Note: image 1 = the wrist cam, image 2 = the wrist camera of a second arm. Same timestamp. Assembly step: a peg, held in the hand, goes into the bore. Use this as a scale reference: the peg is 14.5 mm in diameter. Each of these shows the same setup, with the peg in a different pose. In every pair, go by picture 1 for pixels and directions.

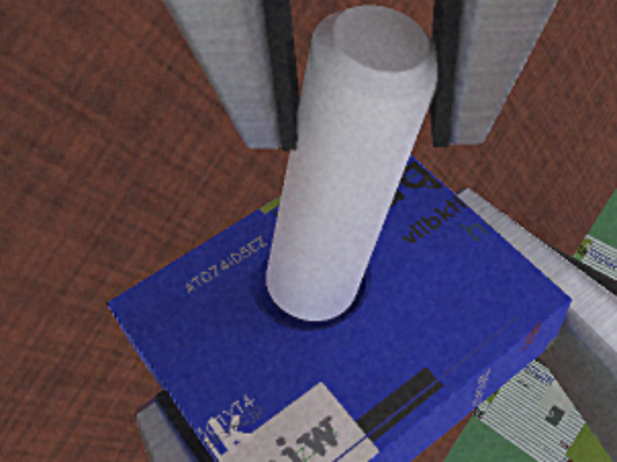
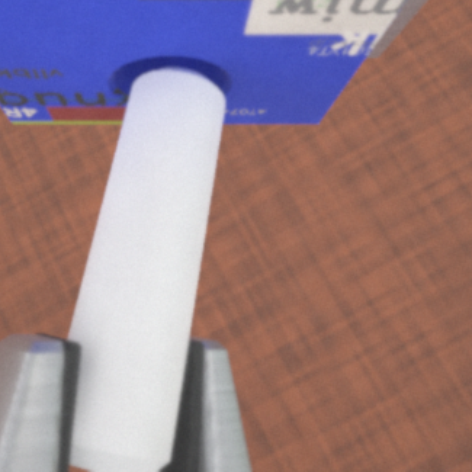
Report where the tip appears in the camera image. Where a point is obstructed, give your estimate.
(310, 287)
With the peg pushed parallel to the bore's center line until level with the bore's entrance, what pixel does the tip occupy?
(310, 291)

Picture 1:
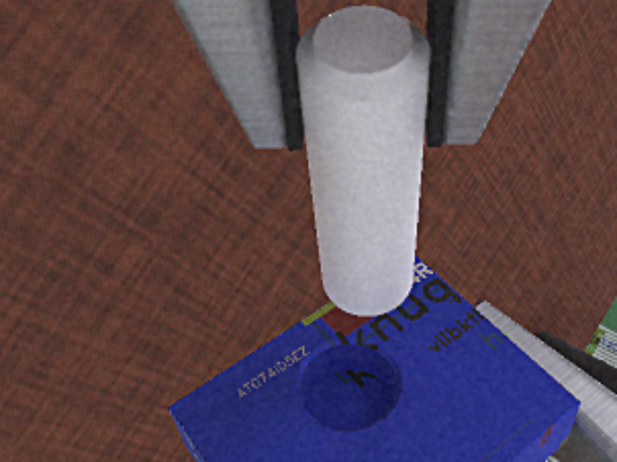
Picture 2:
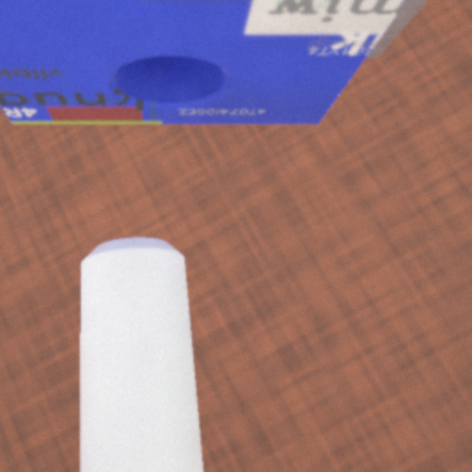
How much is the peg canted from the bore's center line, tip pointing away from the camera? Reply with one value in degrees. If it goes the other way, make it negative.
+8
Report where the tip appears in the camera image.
(367, 282)
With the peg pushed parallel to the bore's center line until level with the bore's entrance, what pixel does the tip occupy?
(371, 366)

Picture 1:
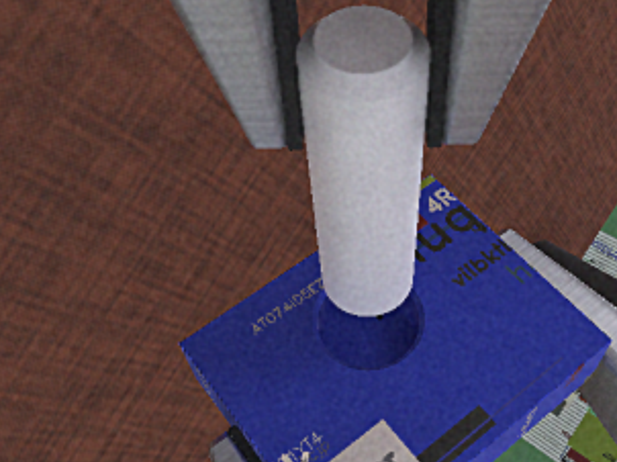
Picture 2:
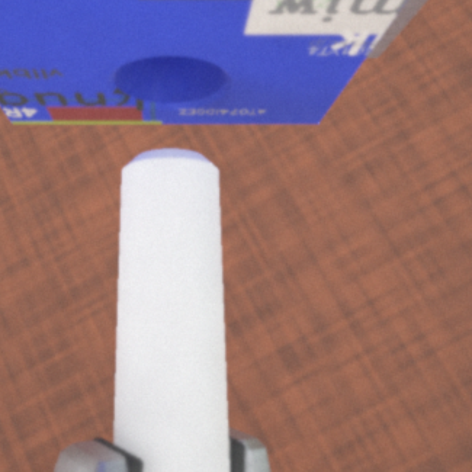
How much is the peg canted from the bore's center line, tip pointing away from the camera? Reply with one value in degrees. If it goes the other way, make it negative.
0
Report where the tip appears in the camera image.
(367, 282)
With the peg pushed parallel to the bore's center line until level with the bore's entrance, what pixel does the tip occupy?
(368, 317)
